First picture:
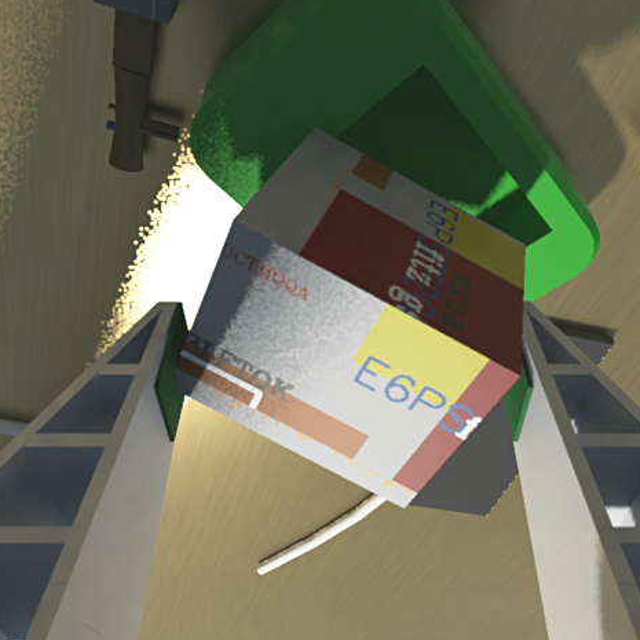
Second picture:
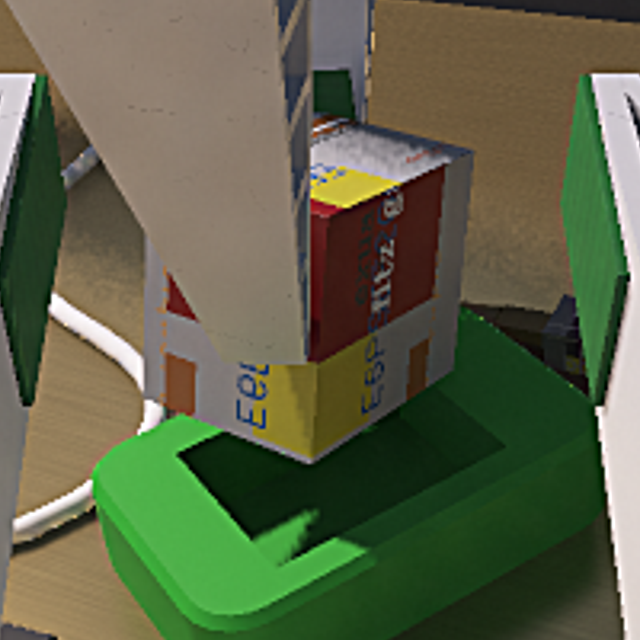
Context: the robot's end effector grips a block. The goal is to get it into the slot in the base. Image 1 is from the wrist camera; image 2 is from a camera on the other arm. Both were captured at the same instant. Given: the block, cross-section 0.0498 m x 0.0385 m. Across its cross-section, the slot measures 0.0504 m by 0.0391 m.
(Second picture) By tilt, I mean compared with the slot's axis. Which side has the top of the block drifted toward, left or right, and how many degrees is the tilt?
Right, 12°
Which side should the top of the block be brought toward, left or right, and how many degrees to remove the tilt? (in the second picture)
Left, 12°
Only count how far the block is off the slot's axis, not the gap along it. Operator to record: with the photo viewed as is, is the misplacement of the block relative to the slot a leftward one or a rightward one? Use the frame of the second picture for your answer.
Leftward
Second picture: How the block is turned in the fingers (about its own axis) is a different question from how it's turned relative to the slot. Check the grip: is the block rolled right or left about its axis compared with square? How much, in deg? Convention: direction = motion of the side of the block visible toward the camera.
25° left
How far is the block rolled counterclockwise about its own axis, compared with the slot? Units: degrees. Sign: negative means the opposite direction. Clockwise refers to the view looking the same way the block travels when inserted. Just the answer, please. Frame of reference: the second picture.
25
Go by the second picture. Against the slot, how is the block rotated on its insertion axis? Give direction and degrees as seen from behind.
Anticlockwise 25°
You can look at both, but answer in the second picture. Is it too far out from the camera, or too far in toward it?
Too far out from the camera, 10.7 mm.
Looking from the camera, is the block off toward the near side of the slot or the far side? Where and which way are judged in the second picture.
Far side
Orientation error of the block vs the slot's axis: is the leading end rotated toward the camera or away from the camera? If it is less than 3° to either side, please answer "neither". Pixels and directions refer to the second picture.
Toward
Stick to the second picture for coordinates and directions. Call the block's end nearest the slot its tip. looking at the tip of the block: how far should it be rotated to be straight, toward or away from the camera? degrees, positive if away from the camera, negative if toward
+11°
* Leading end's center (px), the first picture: (380, 257)
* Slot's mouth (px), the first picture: (420, 207)
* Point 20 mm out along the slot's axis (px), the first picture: (428, 260)
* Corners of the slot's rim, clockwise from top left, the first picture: (280, 183), (423, 63), (553, 230), (418, 314)
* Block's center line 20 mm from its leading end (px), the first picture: (361, 303)
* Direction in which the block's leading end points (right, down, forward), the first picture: [0.23, -0.57, 0.79]
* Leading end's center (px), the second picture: (302, 383)
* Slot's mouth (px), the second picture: (338, 450)
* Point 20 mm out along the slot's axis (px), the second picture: (325, 366)
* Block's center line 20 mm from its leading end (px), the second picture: (308, 288)
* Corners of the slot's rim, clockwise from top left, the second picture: (175, 453), (391, 349), (507, 446), (275, 569)
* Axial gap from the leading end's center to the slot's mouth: 8.7 mm
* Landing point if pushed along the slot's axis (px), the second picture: (308, 418)
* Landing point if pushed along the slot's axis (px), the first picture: (379, 235)
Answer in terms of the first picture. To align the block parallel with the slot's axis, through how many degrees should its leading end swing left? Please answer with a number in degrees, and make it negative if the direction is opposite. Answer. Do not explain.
12
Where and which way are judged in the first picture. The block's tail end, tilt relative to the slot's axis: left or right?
Left
